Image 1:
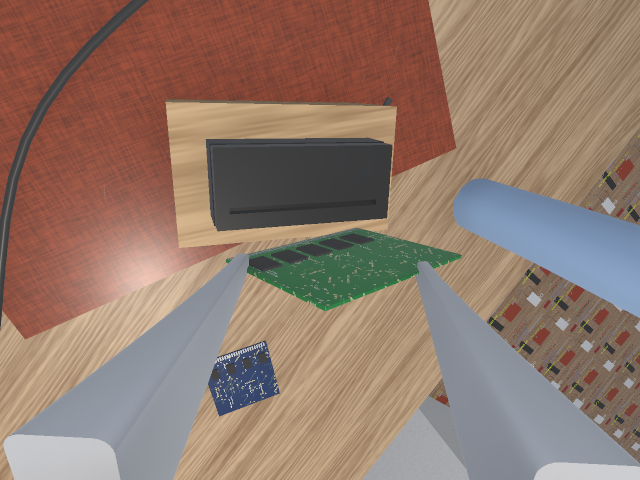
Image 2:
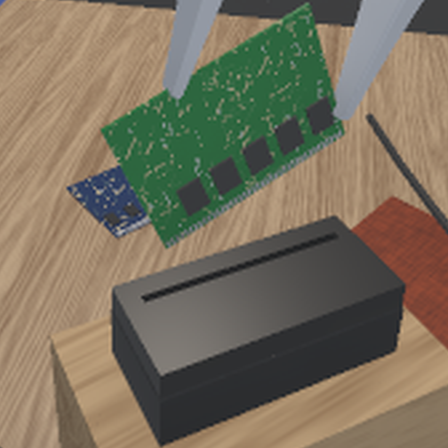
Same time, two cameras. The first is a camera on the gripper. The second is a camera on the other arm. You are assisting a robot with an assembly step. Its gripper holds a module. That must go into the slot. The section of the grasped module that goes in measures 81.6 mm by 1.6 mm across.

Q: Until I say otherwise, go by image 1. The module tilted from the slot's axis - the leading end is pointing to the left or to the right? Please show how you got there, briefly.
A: Leading end at (299, 242)
50 mm back along its center line: (373, 268)
If it were straight, that would be at (333, 283)
The difference has a component of 43.5 px to the right
At about 2.3 px/mm, that's 43.5 / 2.3 = 18.9 mm
Its rear end leans asin(18.9 / 50) = 22° that way, so its leading end points to the left
So: Left
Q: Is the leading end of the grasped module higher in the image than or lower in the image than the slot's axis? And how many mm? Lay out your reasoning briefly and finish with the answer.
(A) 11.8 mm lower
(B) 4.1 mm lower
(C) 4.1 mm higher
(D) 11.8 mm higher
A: Leading end at (299, 242), slot at (307, 206)
Gap along the axis ≈ 23.1 mm
Pushed straight in, it lands at (287, 229)
Its miss has a component of 20.7 px toward the bottom of the picture
Scale that way ≈ 1.75 px/mm
Offset = 20.7 / 1.75 = 11.8 mm
So: A
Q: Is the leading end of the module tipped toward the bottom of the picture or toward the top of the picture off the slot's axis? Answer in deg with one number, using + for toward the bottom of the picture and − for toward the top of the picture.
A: 3
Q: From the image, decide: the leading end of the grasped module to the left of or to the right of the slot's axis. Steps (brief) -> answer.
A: Leading end at (299, 242), slot at (307, 206)
Gap along the axis ≈ 23.1 mm
Pushed straight in, it lands at (287, 229)
Its miss has a component of 20.1 px to the left
Scale that way ≈ 1.77 px/mm
Offset = 20.1 / 1.77 = 11.4 mm
So: Left
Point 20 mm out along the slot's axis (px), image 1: (318, 216)
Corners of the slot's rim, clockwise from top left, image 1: (230, 208), (375, 199), (375, 205), (230, 214)
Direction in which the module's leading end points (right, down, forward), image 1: [-0.66, -0.20, 0.72]
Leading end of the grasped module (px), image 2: (256, 190)
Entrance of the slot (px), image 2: (244, 265)
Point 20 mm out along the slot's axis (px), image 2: (247, 223)
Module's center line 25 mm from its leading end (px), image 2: (239, 147)
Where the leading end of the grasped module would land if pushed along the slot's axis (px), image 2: (253, 237)
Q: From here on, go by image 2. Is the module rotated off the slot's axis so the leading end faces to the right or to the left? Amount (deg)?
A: 17° right
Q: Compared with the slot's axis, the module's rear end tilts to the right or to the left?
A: Left
